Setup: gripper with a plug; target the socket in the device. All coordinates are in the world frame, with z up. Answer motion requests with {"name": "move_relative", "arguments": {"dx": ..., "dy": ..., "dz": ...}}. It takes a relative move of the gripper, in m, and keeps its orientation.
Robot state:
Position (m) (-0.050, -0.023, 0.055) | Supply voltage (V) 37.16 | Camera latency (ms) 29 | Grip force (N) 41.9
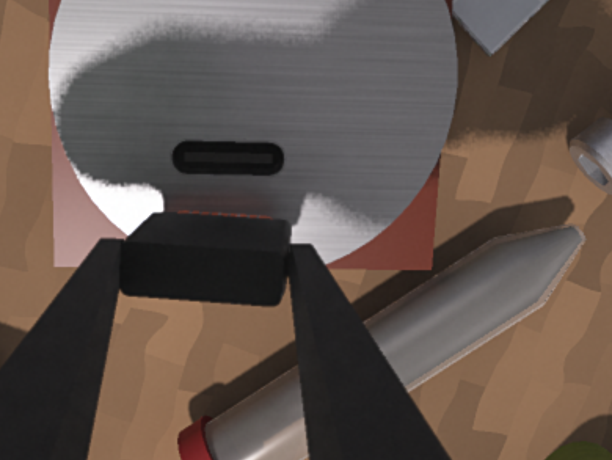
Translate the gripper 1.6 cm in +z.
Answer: {"name": "move_relative", "arguments": {"dx": 0.000, "dy": 0.000, "dz": 0.016}}

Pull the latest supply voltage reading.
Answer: 37.16 V
